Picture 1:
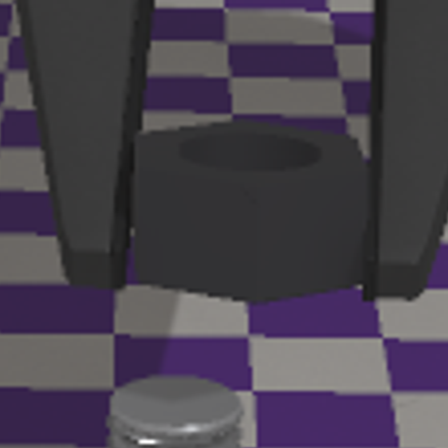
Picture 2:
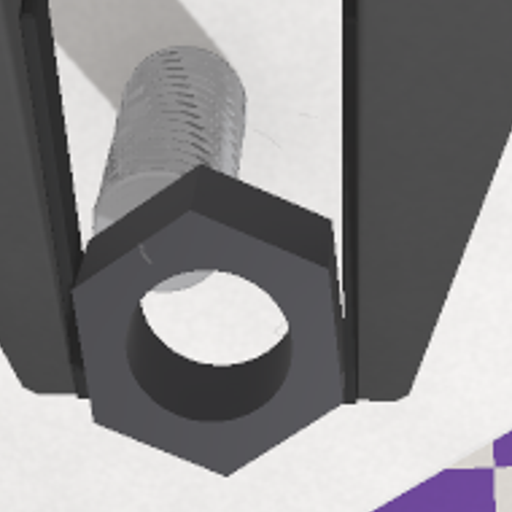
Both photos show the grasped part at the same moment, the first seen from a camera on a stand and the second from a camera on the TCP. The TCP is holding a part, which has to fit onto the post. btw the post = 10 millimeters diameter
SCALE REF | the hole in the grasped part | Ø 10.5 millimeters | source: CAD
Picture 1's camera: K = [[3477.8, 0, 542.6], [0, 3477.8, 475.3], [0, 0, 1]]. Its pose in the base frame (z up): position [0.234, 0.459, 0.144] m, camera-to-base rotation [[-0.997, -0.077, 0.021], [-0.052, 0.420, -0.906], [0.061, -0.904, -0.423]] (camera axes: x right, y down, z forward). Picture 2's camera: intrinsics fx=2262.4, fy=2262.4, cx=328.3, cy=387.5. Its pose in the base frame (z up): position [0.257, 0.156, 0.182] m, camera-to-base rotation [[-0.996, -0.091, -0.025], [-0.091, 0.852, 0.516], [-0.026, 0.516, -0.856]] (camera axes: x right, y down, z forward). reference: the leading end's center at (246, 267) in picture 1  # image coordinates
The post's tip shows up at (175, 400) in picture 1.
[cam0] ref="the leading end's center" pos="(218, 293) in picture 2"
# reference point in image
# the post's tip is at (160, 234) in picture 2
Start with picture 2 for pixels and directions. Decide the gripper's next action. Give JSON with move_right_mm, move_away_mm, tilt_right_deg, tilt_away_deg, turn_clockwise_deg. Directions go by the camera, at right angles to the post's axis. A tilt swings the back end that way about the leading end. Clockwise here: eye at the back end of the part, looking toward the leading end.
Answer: {"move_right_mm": -4.6, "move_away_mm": 1.8, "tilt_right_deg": 1, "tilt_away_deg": 5, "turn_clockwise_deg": 0}

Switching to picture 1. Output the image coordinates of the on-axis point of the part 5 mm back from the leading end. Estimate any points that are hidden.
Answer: (248, 199)

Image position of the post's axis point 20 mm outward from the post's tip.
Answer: (180, 139)

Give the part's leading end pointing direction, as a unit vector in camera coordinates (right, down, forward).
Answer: [-0.05, 0.94, 0.34]

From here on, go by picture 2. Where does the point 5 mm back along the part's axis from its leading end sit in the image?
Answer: (213, 324)

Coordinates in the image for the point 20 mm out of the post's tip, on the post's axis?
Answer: (131, 380)

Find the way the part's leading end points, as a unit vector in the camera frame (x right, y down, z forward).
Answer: [0.03, -0.44, 0.90]

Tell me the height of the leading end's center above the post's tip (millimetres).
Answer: 10

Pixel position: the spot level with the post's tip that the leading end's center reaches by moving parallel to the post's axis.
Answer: (228, 222)

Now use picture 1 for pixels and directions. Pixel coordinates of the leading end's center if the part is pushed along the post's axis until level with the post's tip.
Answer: (243, 398)

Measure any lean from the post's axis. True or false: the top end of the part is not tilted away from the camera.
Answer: False

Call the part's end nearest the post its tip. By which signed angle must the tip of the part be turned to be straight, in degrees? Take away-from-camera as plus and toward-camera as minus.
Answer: +5°

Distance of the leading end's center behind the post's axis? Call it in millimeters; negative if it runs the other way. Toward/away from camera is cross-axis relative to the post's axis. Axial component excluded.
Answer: 1
